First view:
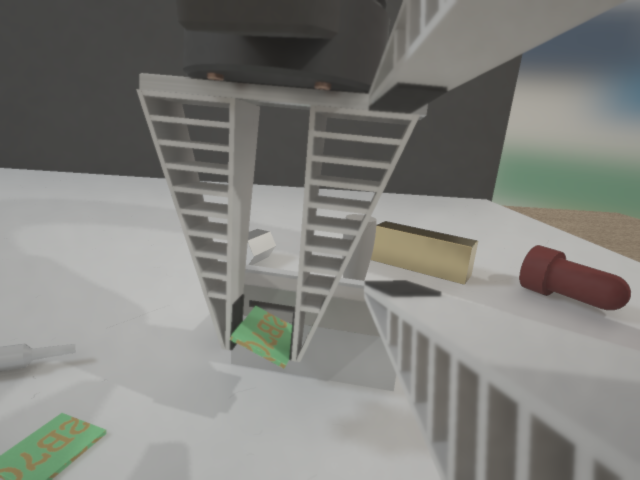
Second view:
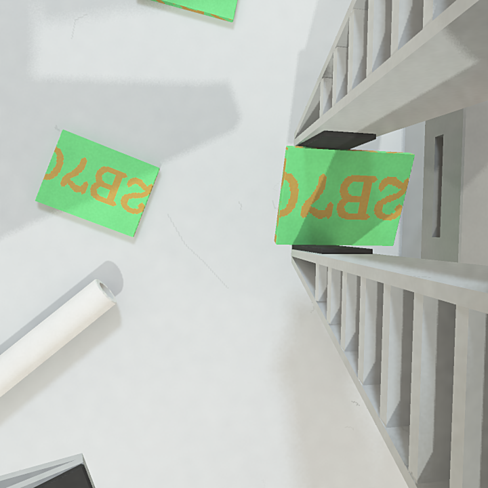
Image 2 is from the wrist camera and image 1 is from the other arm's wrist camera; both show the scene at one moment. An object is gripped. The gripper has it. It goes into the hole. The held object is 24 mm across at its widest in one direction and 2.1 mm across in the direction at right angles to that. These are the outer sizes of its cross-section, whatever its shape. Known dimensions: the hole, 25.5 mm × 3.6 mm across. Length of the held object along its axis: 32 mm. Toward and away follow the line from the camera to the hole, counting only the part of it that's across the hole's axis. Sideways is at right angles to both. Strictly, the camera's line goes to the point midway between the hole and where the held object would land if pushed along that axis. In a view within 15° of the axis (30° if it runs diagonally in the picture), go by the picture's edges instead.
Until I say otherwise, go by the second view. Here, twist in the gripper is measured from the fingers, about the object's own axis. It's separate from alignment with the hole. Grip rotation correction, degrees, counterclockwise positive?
+21°
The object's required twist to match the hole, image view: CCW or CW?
CCW
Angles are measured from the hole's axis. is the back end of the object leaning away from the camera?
no
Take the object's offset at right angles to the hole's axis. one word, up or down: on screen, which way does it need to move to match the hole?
up
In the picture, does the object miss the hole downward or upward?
It misses downward in the picture.
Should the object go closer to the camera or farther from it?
Closer
